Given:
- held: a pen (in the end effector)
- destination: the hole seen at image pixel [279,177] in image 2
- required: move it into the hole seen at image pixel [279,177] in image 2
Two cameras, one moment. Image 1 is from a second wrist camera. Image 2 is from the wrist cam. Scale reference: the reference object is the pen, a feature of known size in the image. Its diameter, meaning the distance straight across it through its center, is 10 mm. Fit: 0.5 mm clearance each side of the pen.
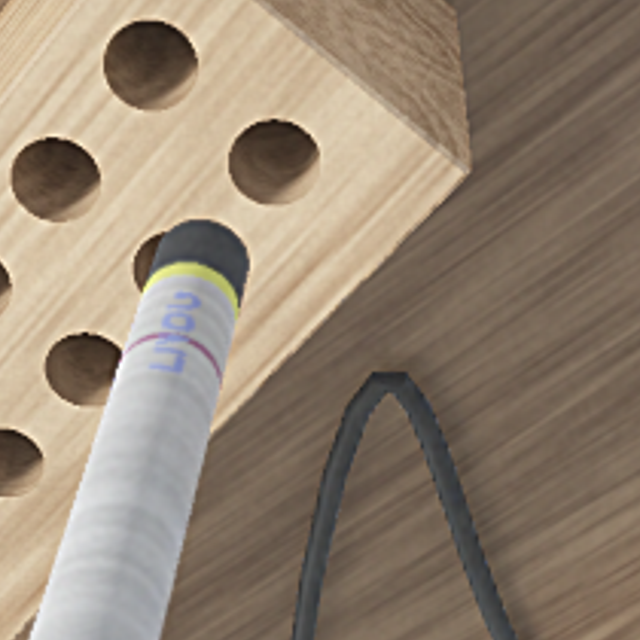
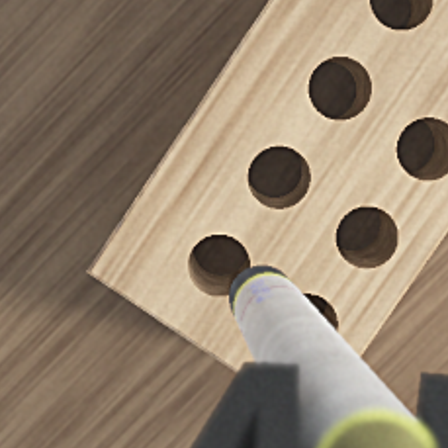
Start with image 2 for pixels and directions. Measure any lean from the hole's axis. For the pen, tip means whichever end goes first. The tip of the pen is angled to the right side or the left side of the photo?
It is angled to the left side.

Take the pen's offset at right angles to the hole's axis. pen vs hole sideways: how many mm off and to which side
3.6 mm, left

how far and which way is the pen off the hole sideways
3.6 mm left

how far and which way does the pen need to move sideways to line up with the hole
3.6 mm right

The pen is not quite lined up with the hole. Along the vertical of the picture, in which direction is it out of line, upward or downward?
Downward

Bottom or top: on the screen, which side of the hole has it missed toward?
bottom

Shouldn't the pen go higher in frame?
Yes
